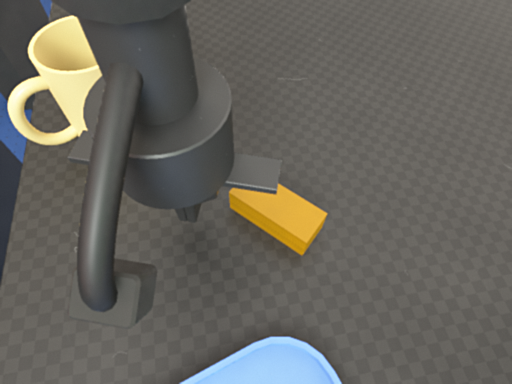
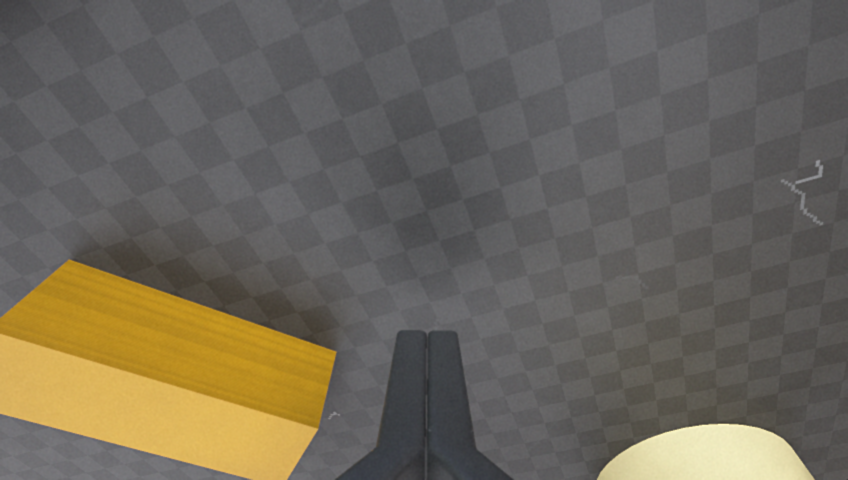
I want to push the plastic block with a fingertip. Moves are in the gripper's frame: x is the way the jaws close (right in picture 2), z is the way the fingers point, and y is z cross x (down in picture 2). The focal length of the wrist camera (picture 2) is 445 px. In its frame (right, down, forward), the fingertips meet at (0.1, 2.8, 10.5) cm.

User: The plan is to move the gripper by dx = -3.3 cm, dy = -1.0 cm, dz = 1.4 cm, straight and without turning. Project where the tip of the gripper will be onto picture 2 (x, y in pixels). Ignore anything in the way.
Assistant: (295, 287)

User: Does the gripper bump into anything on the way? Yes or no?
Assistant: No
